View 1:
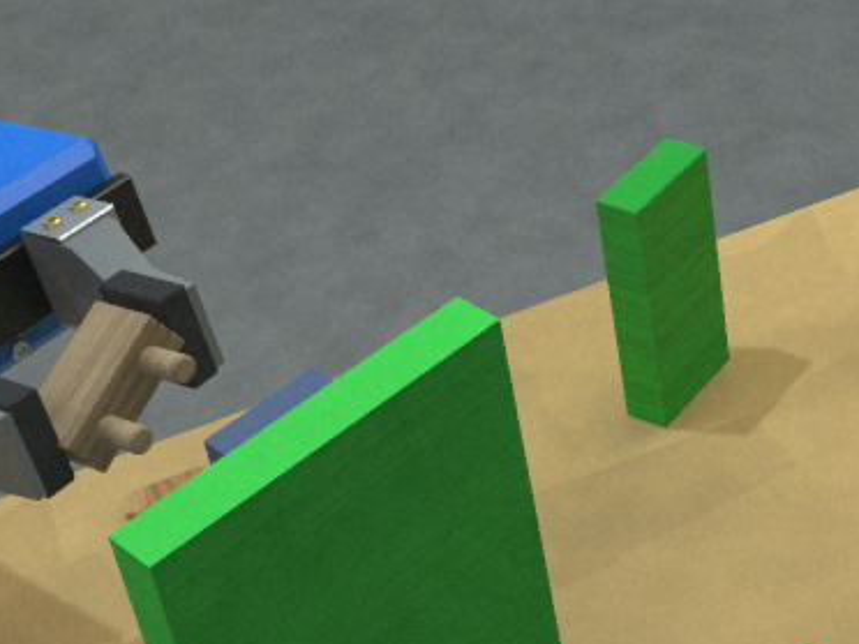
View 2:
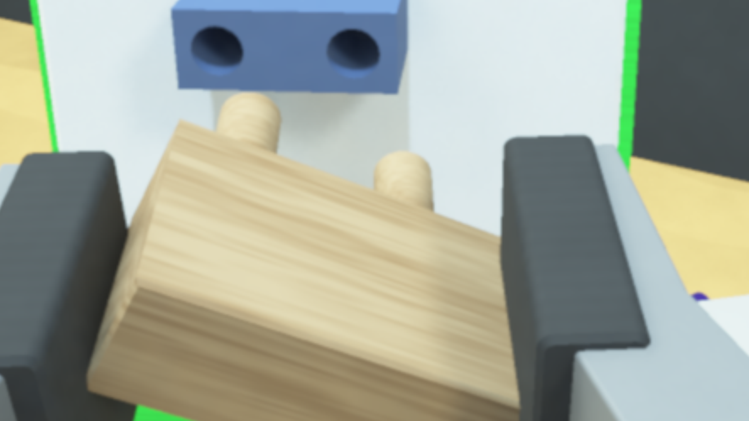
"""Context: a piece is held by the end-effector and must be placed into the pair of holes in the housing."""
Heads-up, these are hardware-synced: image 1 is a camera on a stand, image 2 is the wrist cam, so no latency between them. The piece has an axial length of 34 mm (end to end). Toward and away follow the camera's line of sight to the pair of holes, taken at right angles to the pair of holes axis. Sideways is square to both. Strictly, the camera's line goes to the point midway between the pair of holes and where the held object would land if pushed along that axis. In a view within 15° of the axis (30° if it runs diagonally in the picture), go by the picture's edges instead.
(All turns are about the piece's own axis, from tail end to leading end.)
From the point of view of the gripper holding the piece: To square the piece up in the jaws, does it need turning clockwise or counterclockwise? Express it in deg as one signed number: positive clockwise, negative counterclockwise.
-28
